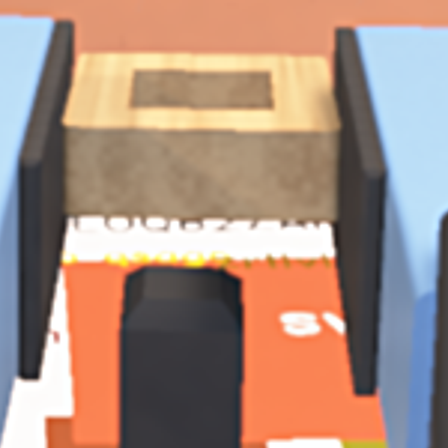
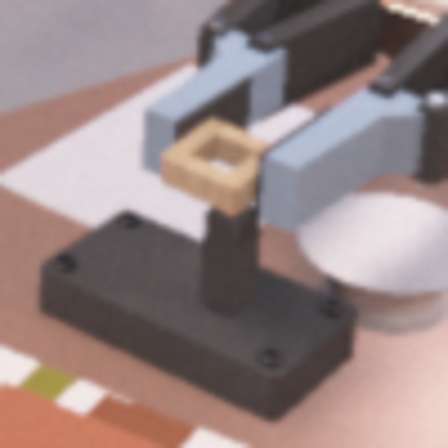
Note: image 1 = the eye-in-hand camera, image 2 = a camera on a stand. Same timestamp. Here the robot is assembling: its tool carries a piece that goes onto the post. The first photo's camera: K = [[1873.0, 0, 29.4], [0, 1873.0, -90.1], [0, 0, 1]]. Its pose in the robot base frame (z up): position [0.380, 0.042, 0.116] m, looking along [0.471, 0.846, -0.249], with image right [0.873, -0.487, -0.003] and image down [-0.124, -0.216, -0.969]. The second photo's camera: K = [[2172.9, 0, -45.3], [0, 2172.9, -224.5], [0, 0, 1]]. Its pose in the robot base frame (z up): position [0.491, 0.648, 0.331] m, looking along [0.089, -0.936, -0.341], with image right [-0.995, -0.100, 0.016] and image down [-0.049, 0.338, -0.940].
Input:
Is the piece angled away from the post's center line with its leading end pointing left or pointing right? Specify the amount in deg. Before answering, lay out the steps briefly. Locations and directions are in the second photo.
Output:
Leading end at [222, 180]
10 mm back along its center line: [223, 146]
If it were straight, that would be at [224, 144]
The difference has a component of 0.8 px left
At about 4.08 px/mm, that's 0.8 / 4.08 = 0.2 mm
Its upper end leans asin(0.2 / 10) = 1° that way, so its leading end points right
Answer: 1 degree right
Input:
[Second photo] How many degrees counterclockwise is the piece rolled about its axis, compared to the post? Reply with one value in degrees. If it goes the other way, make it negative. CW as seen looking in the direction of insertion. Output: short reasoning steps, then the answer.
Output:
Across its leading end, its midline runs from [184, 164] to [260, 196]
Matched to the post, that would run from [184, 164] to [260, 196]
So it's rolled about 0°
Answer: 0
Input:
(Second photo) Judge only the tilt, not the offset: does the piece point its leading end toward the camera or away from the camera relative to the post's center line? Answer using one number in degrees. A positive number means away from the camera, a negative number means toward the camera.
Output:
3
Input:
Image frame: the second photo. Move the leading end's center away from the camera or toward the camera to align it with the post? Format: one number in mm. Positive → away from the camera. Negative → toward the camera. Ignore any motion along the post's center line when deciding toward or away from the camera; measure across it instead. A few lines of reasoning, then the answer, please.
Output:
The second photo: leading end at [222, 180], post at [234, 203]
The first photo: leading end at [200, 176], post at [183, 281]
Let g be the gap along the axis, d the offset away from the second photo's camera, and s the offset to the right in the second photo
s ≈ -3.4 mm
In the second photo it looks 5.5 mm out along the axis: 0.86 g + 0.51 d = 5.5
In the first photo it looks 9.1 mm out along the axis: 0.9 g - 0.37 d - 0.22 s = 9.1
Solving: g = 8.1 mm, d = -2.9 mm
Answer: 2.9
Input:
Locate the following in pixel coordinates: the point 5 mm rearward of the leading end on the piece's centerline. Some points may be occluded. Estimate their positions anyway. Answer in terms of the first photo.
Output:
[201, 122]
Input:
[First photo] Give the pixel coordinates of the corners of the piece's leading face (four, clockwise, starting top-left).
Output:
[81, 134], [323, 139], [339, 225], [62, 218]
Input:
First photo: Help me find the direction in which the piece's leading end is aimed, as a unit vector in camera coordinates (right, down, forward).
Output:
[0.01, 0.98, 0.19]
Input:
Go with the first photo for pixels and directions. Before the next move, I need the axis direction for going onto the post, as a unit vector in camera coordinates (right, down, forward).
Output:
[0.00, 0.97, 0.25]
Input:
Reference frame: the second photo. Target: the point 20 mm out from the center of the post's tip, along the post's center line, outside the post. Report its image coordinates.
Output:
[238, 133]
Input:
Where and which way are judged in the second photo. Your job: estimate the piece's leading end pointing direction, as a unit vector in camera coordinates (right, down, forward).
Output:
[0.01, 0.92, 0.39]
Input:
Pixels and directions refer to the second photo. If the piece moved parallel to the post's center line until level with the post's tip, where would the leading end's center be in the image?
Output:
[220, 208]
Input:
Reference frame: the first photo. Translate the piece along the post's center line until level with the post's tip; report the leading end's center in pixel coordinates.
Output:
[199, 261]
